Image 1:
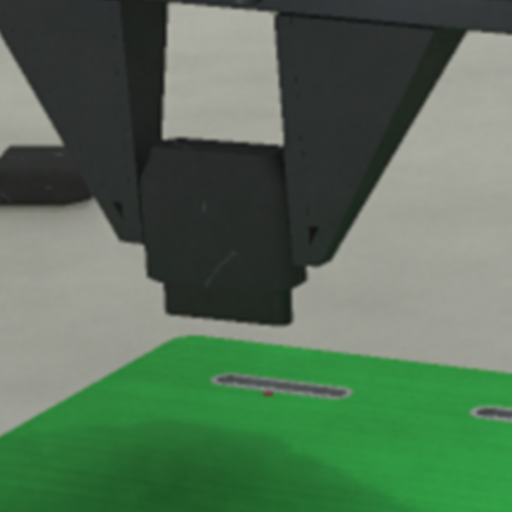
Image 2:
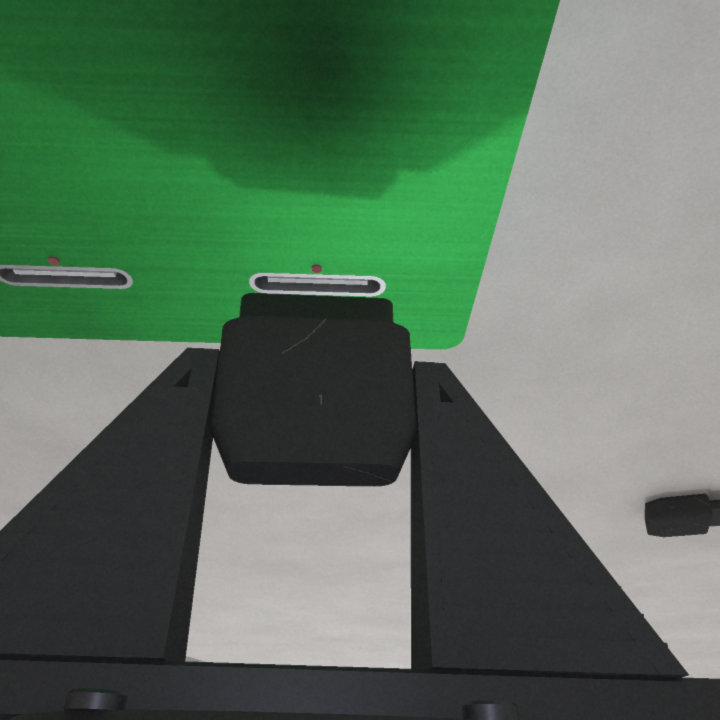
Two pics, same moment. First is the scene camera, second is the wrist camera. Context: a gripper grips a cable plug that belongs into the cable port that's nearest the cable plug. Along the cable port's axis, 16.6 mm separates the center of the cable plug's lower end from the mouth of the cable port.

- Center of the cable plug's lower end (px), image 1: (228,318)
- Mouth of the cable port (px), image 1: (281,386)
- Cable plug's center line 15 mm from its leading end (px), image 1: (223,231)
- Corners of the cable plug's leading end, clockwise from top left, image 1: (161,315), (174,308), (296,321), (284,328)
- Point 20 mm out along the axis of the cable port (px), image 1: (279,274)
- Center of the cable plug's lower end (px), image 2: (317,302)
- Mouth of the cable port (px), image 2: (317,284)
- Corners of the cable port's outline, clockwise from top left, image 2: (254,275), (380,279), (379,293), (256,289)
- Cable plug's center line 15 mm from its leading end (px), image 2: (315,383)
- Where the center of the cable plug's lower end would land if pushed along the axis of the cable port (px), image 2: (322,225)
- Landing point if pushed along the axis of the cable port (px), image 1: (230,413)

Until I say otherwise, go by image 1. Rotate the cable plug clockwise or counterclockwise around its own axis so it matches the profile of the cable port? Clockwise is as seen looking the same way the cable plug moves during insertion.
Counterclockwise

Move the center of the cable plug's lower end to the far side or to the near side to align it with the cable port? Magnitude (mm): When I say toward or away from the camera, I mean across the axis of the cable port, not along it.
14.0 mm to the far side

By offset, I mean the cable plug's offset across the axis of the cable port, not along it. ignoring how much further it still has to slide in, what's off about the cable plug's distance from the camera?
it's too close

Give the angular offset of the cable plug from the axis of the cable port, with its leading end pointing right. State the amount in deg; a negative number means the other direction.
2

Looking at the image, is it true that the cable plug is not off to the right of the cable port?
Yes

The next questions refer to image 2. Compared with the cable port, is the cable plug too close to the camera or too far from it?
Too close

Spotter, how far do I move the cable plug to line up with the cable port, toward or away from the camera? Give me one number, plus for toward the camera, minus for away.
-16.5 mm

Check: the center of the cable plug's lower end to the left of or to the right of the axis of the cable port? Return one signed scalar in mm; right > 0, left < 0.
0.2

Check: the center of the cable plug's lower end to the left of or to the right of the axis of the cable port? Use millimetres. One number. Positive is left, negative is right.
-0.2
